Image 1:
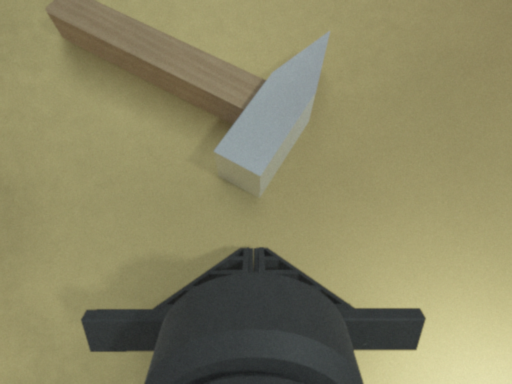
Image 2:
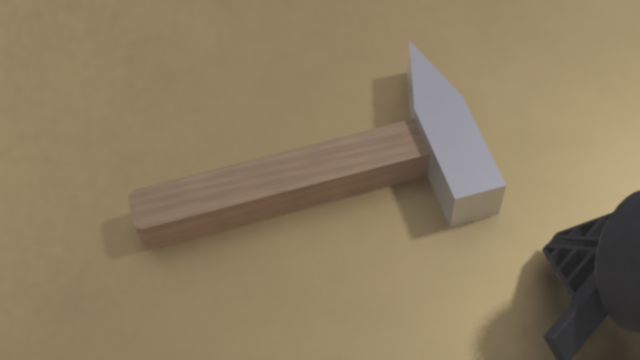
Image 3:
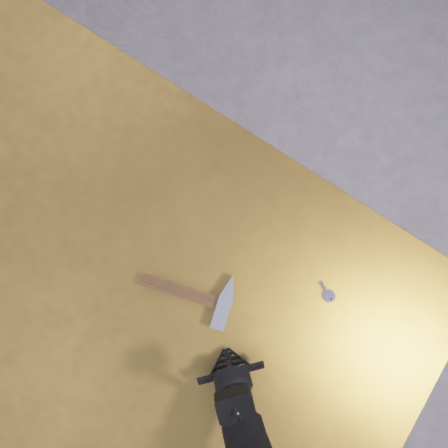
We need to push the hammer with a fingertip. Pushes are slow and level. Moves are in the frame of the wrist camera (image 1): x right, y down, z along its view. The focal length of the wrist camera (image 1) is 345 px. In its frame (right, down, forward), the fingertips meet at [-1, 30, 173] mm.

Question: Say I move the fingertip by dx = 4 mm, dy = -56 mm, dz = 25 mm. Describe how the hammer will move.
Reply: It slides along with almost no turn.

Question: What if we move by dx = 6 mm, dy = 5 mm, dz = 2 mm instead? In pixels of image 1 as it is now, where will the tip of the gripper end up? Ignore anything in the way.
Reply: [266, 260]

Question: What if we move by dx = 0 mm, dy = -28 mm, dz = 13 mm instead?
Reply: [253, 196]

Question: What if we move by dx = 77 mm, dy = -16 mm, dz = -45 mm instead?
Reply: [458, 230]
